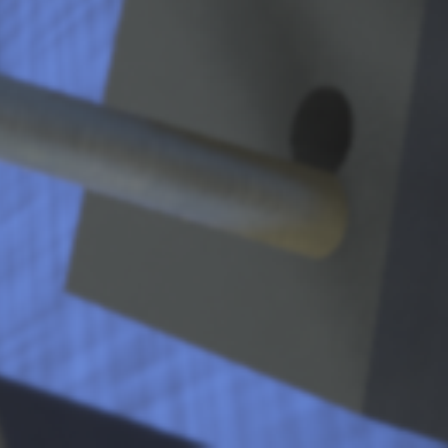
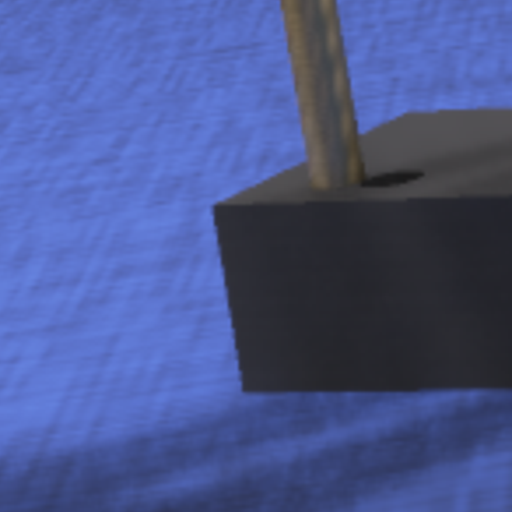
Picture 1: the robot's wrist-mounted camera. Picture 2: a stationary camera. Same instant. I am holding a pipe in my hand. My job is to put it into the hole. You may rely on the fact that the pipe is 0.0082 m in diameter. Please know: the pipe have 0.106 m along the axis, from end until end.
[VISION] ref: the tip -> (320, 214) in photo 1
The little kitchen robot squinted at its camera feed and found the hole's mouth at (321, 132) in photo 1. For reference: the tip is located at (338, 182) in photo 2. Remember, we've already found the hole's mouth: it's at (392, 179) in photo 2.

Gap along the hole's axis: 0.3 mm
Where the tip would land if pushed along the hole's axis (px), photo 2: (339, 184)

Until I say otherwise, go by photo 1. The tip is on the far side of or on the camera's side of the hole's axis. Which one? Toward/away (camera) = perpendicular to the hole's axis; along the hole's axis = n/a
Camera's side

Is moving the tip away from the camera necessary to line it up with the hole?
Yes
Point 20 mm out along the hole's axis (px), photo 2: (370, 47)
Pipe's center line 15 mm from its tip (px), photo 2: (322, 83)

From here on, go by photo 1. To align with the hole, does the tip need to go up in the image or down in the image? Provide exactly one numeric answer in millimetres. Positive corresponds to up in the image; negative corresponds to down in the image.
7.6

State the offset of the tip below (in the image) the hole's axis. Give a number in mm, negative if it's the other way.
7.6
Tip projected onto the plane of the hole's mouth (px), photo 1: (322, 215)
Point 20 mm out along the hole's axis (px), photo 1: (133, 70)

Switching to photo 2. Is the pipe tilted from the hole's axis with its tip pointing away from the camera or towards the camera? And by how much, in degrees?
2° towards

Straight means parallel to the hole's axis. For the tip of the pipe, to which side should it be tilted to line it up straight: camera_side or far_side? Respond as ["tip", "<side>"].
["tip", "far_side"]
